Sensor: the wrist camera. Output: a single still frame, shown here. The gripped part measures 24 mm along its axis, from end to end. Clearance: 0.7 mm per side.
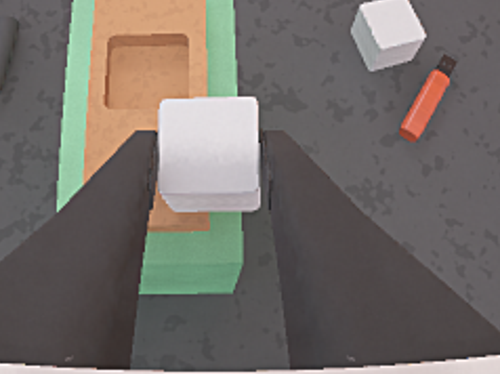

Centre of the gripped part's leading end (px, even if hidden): (214, 167)
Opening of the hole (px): (147, 70)
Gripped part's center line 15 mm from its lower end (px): (210, 154)
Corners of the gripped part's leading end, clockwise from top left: (173, 128), (256, 126), (258, 209), (171, 210)
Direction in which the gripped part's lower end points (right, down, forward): [0.08, 0.30, 0.95]
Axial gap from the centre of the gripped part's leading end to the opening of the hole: 6.9 mm
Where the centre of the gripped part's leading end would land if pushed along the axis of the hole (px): (214, 174)
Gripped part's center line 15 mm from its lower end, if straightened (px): (215, 151)
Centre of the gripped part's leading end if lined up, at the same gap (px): (145, 60)
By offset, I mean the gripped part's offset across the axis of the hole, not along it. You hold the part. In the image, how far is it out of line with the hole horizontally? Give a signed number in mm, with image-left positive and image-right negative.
-17.9 mm
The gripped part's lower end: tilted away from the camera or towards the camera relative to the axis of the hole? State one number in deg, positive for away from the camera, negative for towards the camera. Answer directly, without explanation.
3
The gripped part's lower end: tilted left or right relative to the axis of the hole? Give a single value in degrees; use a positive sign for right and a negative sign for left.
5
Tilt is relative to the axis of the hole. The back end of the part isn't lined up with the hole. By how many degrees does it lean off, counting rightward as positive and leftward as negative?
-5°
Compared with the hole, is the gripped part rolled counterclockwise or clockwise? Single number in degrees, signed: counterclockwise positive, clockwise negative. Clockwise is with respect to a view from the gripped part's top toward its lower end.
-1
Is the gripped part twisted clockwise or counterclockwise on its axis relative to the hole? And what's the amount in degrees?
1° clockwise
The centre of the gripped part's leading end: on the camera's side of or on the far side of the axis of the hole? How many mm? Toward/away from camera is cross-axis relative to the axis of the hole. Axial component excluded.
38.8 mm to the camera's side
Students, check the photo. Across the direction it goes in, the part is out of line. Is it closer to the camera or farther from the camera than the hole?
Closer
